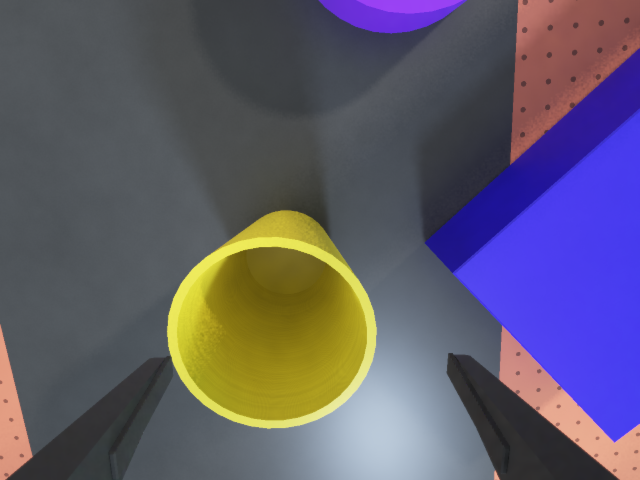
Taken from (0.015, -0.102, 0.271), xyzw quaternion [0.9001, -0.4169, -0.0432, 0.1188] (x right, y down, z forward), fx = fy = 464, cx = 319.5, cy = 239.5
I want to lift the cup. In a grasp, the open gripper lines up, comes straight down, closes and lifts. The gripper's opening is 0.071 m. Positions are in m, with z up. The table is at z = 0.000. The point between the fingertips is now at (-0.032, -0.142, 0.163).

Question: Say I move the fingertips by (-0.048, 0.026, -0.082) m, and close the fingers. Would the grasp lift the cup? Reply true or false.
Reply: true

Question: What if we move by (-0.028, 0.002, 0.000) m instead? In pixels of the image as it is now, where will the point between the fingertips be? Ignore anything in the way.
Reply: (236, 432)

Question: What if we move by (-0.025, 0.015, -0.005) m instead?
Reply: (210, 386)

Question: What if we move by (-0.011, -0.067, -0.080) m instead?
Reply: (406, 376)
